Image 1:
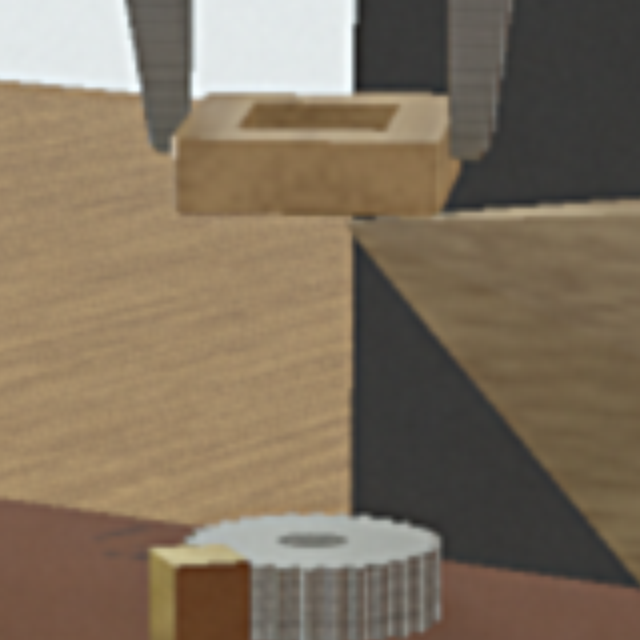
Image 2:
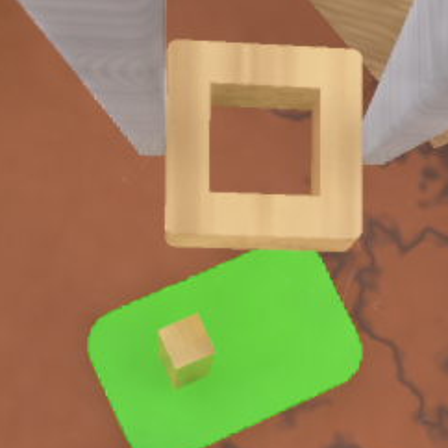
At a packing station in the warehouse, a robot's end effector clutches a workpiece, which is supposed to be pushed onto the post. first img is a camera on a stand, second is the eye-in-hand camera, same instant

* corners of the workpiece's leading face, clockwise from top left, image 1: [207, 163], [461, 167], [438, 218], [171, 213]
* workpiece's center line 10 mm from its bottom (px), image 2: [265, 139]
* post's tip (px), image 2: [186, 341]
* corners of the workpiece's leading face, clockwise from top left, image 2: [168, 64], [350, 74], [350, 252], [165, 246]
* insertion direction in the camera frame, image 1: [-0.01, 0.98, 0.18]
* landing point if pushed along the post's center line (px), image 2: [240, 230]

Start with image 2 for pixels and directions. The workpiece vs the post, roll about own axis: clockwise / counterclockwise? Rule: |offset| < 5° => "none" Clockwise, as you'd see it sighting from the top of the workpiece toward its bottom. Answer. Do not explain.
clockwise

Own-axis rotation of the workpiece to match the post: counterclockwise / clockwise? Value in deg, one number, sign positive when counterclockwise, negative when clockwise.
+25.4
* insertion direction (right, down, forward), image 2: [-0.10, 0.12, 0.99]
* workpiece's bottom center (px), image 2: [259, 158]

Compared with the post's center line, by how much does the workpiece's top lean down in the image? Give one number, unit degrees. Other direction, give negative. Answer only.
+2.5
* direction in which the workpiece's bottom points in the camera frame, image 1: [0.00, 0.97, 0.23]

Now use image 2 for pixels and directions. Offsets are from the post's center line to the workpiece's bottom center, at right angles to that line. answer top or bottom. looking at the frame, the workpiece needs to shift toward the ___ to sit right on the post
bottom

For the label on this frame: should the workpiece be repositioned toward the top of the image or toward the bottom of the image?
Bottom
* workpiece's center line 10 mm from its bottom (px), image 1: [319, 117]
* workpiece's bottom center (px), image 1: [319, 189]
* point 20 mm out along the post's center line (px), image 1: [199, 406]
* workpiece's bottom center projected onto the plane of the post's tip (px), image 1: [318, 513]
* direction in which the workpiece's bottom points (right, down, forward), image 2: [-0.09, 0.07, 0.99]
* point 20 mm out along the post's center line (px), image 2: [188, 324]
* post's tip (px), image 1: [199, 554]
